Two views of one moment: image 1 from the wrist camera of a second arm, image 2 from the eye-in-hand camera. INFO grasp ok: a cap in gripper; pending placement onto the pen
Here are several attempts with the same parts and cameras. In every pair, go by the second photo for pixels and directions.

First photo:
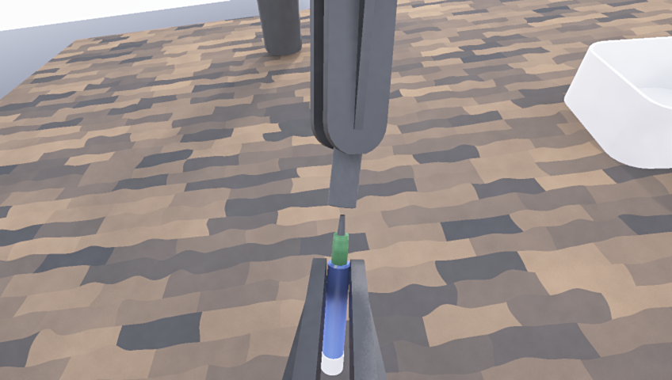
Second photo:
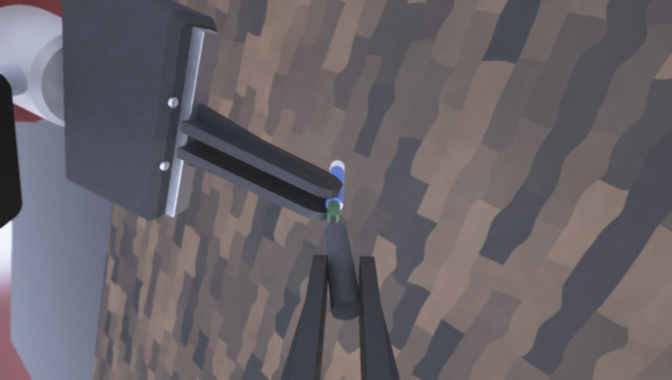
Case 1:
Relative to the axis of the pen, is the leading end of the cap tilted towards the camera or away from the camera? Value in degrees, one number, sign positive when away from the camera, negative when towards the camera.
-5.4
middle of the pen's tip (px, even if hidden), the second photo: (332, 227)

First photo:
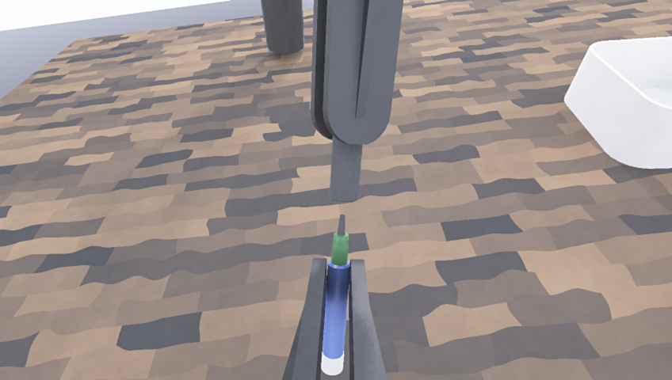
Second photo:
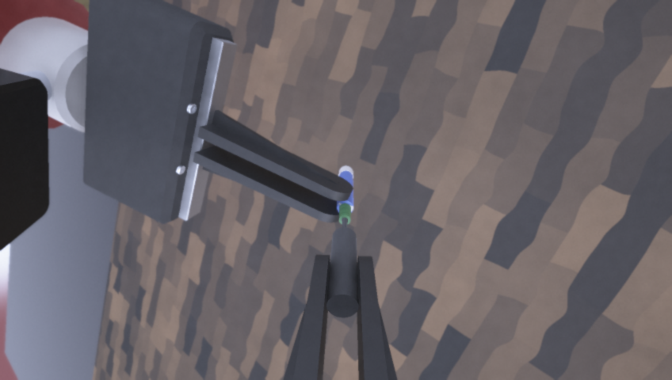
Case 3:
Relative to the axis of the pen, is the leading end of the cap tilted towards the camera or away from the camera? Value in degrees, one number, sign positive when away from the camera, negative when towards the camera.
0.0
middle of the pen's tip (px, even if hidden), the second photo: (344, 228)

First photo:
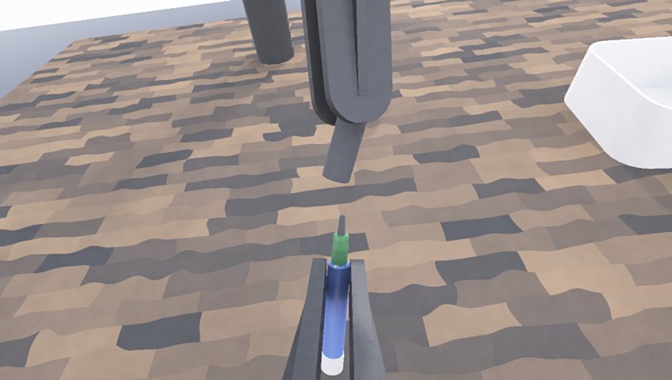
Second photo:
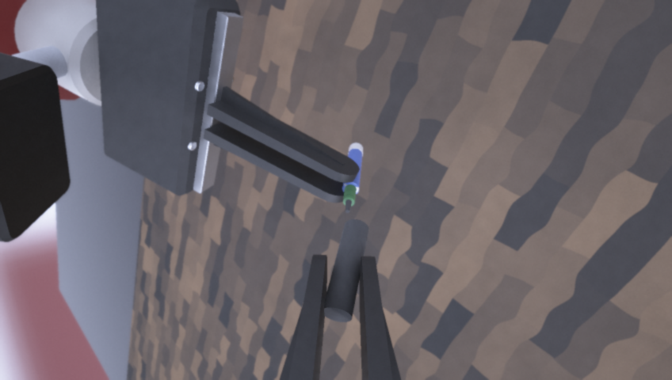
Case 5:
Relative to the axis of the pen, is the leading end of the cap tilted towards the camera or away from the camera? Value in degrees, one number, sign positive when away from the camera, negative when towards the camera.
-10.8
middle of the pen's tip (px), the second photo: (347, 211)

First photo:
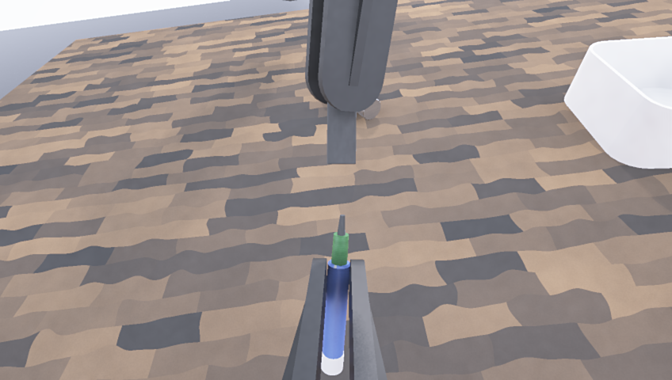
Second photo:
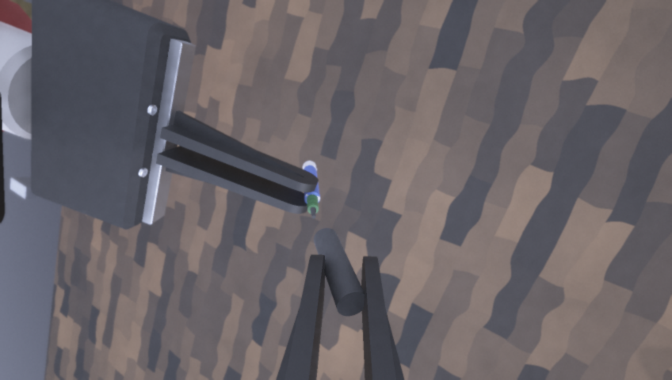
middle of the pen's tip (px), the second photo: (313, 217)

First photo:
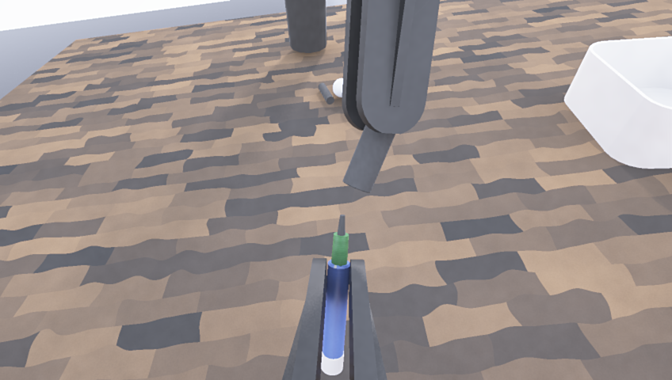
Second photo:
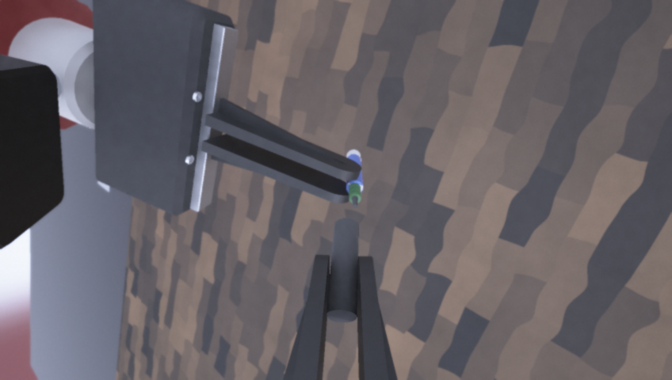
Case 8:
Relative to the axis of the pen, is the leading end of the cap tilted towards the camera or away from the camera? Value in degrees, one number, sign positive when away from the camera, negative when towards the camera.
-18.7
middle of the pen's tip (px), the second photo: (355, 206)
